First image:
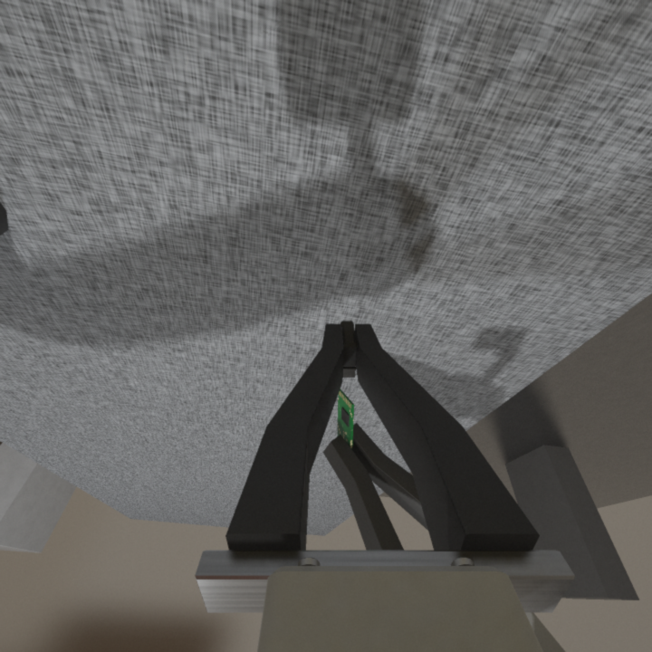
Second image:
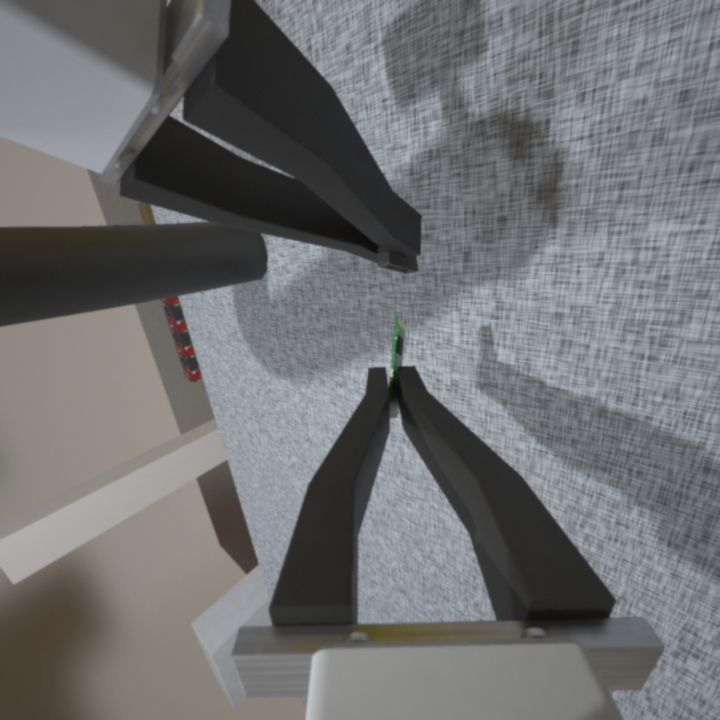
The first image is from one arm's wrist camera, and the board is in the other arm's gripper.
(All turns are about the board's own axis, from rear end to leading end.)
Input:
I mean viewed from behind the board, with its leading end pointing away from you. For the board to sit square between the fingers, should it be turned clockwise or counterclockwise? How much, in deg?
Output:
Clockwise, 17°
